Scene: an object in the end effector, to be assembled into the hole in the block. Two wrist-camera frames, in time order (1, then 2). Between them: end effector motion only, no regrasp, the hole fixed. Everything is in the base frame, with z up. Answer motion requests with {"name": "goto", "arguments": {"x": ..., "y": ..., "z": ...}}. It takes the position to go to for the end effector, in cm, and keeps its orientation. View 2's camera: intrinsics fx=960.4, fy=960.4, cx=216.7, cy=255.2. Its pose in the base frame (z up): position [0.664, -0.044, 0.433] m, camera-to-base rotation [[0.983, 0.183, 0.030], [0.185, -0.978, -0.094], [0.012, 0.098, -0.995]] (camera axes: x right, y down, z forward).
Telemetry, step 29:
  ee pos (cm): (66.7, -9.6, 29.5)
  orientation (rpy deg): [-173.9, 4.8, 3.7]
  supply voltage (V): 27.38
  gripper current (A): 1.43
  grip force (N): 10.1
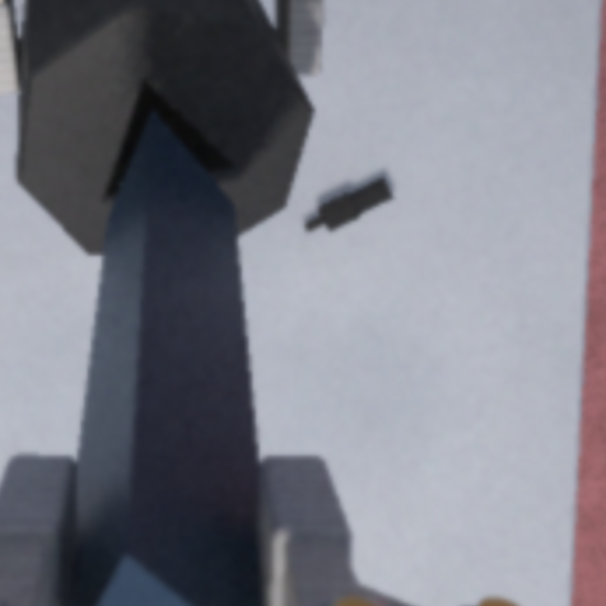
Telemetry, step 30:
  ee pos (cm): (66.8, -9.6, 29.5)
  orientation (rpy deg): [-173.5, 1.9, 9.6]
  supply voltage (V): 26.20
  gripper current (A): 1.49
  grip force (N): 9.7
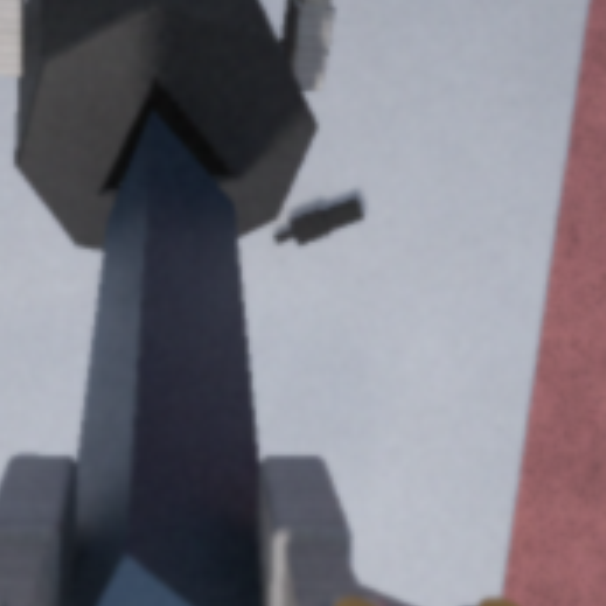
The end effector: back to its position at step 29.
{"name": "goto", "arguments": {"x": 66.7, "y": -9.6, "z": 29.5}}
